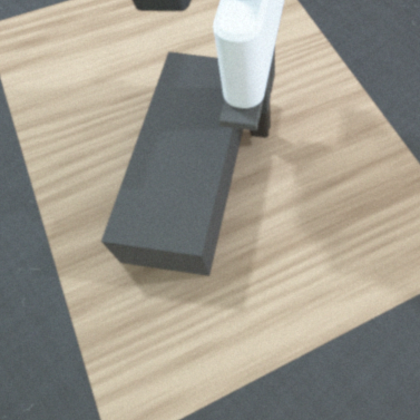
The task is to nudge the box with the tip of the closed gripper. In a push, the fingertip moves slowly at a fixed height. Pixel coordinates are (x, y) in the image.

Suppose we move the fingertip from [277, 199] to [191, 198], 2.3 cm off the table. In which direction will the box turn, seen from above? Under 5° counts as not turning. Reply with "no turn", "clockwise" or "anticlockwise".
clockwise
